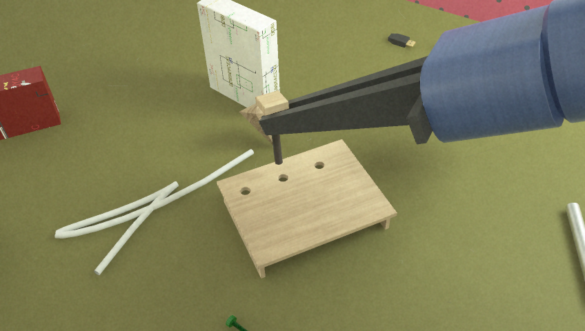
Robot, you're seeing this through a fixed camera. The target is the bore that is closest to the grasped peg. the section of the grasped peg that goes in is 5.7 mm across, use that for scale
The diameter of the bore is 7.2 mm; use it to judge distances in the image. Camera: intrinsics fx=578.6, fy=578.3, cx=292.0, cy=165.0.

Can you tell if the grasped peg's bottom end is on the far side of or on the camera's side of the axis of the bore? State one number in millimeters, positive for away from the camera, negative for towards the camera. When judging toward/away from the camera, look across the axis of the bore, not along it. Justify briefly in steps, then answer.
Lower end at [278, 162], bore at [282, 177]
Gap along the axis ≈ 11.1 mm
Pushed straight in, it lands at [279, 173]
Its miss has a component of 4.3 px away from the camera
Scale that way ≈ 1.03 px/mm
Offset = 4.3 / 1.03 = 4.2 mm
=> 4.2
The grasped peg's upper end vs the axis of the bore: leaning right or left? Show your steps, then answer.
Lower end at [278, 162]
50 mm back along its center line: [271, 101]
If it were straight, that would be at [275, 108]
The difference has a component of 3.7 px left
At about 1.55 px/mm, that's 3.7 / 1.55 = 2.4 mm
Its upper end leans asin(2.4 / 50) = 3° that way, so its lower end points right
=> Left
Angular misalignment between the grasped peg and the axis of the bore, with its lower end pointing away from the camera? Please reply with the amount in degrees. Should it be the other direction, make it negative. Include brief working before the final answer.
If it were straight, the grasped peg would be seen about 44° from end-on
It's seen about 53° from end-on
Its upper end leans 53 - 44 = 9° away from the camera, so its lower end points towards the camera
=> -9
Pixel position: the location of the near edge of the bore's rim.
[283, 181]
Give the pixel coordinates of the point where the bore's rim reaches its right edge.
[287, 177]
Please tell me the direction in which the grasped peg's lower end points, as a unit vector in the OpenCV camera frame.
[0.08, 0.80, 0.60]
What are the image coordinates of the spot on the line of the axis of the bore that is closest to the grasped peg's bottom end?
[282, 166]
